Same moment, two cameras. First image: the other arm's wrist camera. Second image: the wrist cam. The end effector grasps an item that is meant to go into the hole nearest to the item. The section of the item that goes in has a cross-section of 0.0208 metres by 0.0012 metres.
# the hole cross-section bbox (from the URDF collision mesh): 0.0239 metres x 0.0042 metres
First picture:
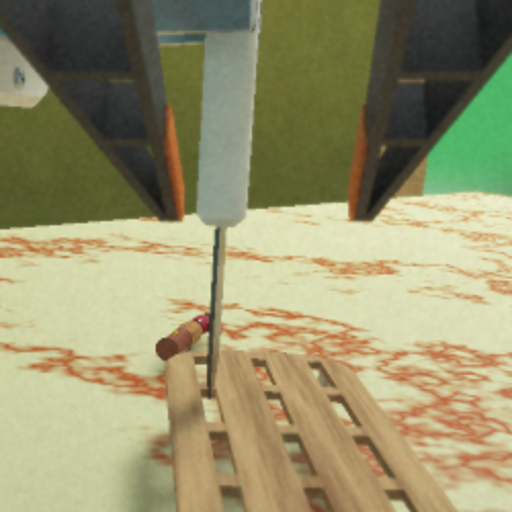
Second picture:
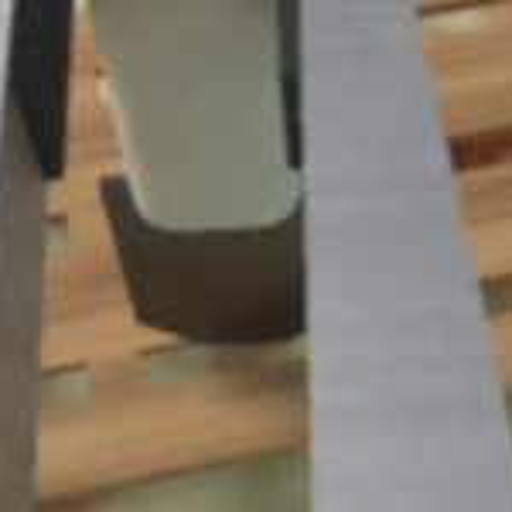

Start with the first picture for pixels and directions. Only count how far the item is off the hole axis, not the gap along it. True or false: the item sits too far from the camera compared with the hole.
True

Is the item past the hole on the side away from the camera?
Yes

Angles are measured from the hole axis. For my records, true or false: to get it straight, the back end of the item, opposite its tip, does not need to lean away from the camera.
True

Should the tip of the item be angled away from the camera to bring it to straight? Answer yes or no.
yes
